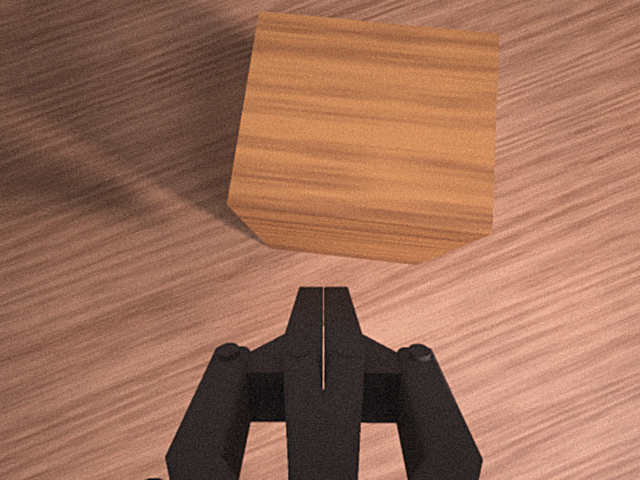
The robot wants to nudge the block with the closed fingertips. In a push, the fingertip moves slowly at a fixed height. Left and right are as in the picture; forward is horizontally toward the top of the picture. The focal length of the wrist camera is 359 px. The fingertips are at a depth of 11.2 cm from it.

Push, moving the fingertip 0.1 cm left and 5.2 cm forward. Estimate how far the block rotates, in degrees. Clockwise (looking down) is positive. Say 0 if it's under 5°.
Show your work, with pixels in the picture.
The push goes from [323, 305] to [319, 148].
In the picture, it goes mostly up.
The center of mass is at [356, 167]. Projected to the push's height, it's at [360, 151].
The push's line passes left of the center of mass.
Pushing up, left of the center of mass, turns it clockwise.
Answer: 17
